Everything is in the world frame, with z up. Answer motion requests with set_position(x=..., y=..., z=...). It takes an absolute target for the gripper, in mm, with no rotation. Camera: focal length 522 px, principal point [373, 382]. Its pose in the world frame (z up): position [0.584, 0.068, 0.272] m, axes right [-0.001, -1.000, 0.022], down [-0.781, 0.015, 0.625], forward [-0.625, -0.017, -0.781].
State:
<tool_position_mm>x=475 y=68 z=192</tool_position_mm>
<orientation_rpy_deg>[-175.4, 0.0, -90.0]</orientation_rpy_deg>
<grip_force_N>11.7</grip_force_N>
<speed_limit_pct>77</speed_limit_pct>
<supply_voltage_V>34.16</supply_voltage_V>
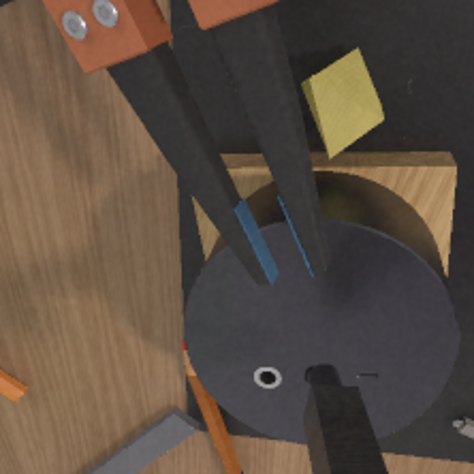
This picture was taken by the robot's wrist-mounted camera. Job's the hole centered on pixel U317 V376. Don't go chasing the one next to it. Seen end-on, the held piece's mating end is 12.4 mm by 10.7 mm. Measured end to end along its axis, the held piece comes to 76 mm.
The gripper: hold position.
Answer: set_position(x=475, y=68, z=192)
